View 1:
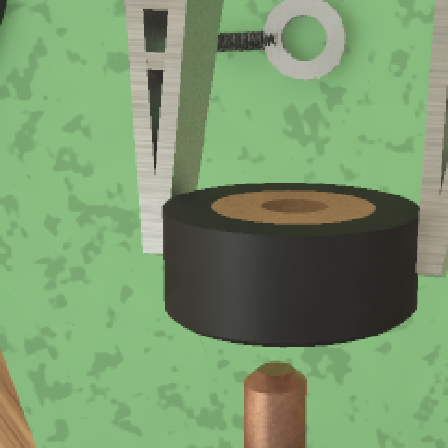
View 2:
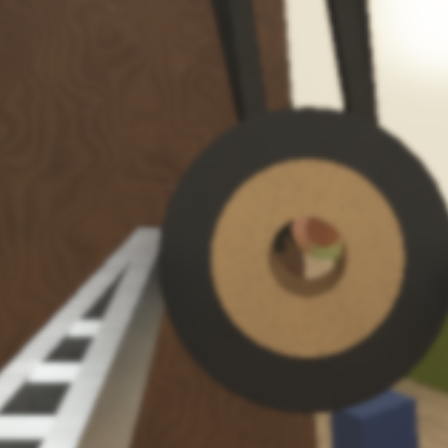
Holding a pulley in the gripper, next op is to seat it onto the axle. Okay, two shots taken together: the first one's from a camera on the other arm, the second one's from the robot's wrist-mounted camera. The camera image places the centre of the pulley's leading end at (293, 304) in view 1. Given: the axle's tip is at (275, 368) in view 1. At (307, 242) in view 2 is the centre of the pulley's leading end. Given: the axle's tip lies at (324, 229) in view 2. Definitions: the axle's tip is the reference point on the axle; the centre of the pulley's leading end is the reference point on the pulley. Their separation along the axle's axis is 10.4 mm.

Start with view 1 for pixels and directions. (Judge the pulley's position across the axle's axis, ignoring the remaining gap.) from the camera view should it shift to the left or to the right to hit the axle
to the left
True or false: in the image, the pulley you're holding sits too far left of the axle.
False
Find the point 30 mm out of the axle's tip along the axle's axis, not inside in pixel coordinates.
(277, 177)
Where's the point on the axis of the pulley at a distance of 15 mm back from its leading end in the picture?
(294, 208)
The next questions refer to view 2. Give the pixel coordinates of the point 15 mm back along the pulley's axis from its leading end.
(307, 256)
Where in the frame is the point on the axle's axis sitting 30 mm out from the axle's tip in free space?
(328, 255)
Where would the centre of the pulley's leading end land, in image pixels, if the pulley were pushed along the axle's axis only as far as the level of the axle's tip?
(307, 234)
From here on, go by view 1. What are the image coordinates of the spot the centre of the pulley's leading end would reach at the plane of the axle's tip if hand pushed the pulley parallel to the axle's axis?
(292, 368)
